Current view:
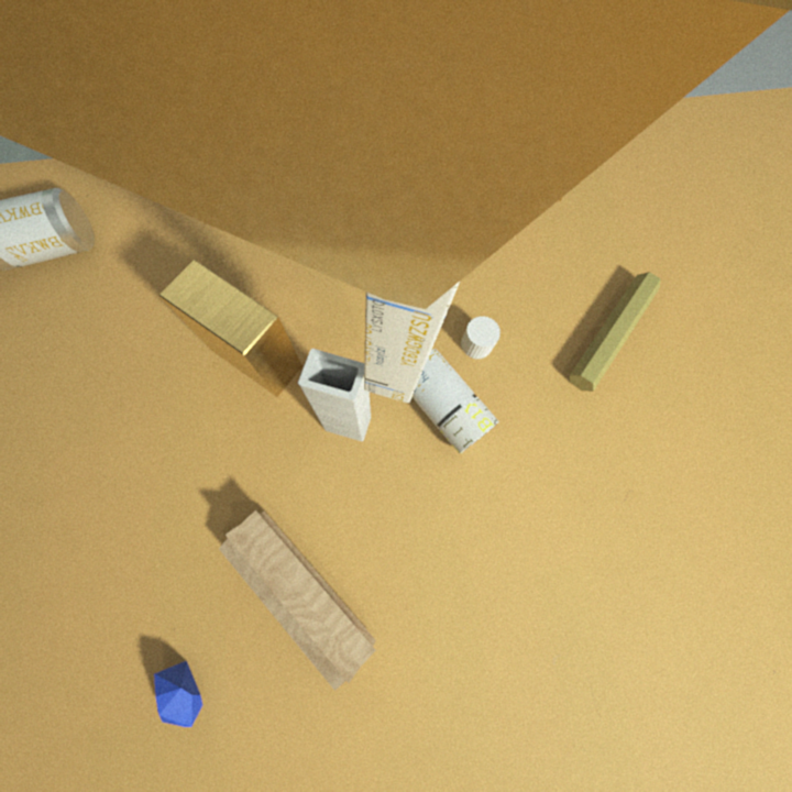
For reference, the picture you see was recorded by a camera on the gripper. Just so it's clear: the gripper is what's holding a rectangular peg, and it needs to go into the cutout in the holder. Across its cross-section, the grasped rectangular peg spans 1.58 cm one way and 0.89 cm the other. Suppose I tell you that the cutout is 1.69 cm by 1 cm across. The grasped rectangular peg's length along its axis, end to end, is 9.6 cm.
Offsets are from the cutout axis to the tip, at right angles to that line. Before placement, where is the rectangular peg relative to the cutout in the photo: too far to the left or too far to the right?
It's too far to the right.
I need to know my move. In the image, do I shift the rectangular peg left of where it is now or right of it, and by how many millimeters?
Left of it, 19 mm
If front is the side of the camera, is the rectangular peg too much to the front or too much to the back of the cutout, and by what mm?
Too much to the front, 10 mm.
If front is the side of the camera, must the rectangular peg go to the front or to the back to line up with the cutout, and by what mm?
To the back, 10 mm.
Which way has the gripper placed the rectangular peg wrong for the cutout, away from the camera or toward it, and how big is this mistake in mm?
Toward the camera, 10 mm.
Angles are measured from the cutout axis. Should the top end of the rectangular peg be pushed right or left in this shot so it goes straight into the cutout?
Left.
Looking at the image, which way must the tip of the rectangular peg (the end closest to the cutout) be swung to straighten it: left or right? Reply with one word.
right
